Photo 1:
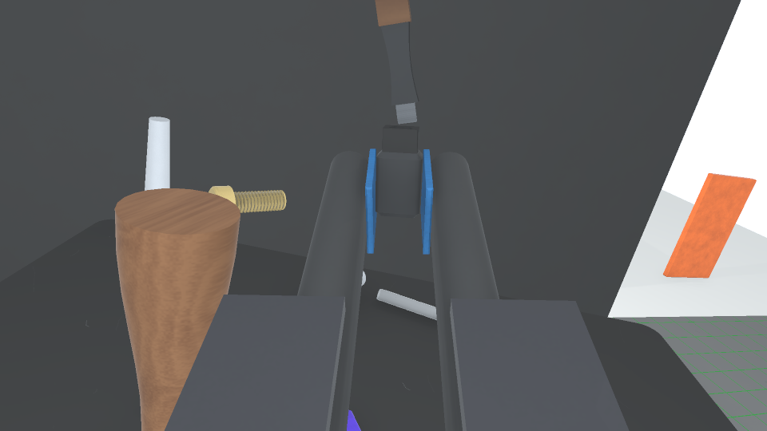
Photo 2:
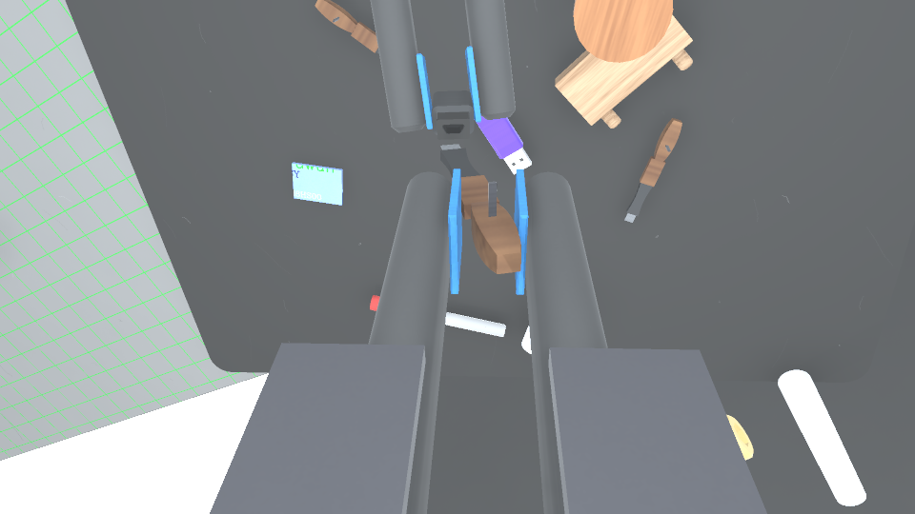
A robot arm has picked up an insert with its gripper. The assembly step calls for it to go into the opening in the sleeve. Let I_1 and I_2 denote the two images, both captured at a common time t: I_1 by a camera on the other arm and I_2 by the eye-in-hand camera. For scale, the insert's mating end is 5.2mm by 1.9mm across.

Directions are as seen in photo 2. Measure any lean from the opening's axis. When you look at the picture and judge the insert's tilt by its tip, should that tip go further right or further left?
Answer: The tip should go further right.
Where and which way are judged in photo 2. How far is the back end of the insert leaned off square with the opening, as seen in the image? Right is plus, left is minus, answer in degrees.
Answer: 10°
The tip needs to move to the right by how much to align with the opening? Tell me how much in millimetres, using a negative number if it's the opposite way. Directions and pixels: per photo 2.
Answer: +1
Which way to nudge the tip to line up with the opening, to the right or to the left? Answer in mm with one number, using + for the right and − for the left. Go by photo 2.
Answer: +1
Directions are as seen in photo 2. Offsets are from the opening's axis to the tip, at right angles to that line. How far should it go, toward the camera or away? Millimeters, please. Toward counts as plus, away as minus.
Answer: +5 mm
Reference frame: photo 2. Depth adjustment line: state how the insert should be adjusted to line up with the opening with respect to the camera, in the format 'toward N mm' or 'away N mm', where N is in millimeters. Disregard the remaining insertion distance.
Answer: toward 5 mm
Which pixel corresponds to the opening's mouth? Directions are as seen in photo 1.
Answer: (401, 127)
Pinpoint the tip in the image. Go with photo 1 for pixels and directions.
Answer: (407, 122)
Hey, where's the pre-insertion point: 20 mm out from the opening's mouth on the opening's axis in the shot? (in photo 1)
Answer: (404, 47)
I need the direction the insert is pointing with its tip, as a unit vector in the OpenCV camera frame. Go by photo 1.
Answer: [0.14, 0.94, 0.30]
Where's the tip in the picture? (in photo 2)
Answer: (449, 147)
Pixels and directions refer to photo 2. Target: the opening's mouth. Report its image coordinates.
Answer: (453, 129)
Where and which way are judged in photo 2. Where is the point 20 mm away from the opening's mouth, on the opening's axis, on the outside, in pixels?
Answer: (454, 156)
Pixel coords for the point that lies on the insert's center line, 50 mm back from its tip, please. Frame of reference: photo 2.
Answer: (491, 229)
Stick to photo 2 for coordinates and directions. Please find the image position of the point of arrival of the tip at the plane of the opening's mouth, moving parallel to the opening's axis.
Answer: (449, 146)
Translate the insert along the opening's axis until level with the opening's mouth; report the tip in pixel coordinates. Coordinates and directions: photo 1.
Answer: (407, 124)
